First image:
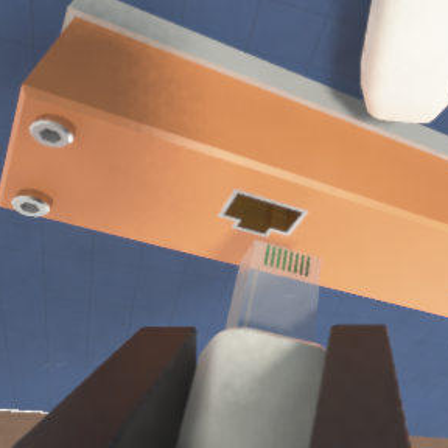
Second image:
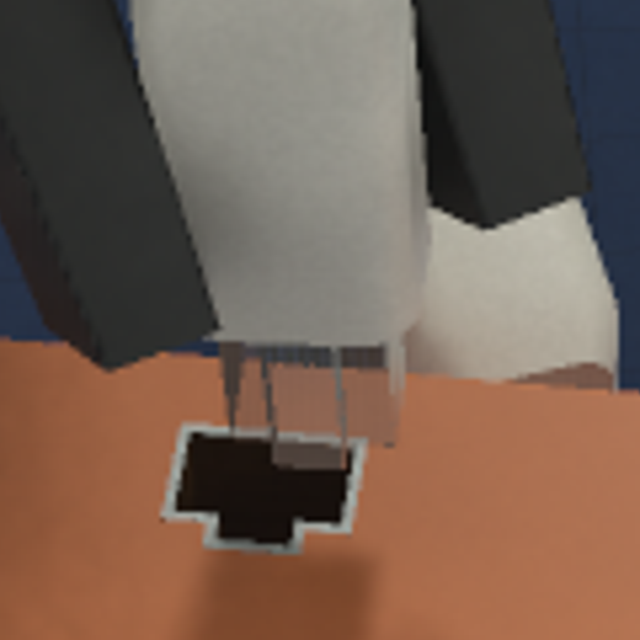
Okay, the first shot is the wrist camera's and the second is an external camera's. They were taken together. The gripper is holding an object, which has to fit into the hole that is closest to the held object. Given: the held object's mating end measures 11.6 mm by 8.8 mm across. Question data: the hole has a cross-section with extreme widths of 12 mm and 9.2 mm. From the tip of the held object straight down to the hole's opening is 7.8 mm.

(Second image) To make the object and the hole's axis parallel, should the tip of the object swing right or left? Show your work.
Tip at (319,408)
30 mm back along its center line: (287,127)
If it were straight, that would be at (304,126)
The difference has a component of 17.1 px left
At about 15.17 px/mm, that's 17.1 / 15.17 = 1.1 mm
Its rear end leans asin(1.1 / 30) = 2° that way, so its tip points right
Answer: Left
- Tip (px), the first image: (281,257)
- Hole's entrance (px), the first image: (263,213)
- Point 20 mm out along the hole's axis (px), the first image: (244,330)
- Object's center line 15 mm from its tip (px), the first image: (266,353)
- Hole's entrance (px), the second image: (265,478)
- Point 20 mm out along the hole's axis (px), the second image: (253,299)
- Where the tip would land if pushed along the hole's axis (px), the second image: (323,475)
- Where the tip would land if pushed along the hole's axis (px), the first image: (286,217)
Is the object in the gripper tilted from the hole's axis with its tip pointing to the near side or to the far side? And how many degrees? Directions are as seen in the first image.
0 deg
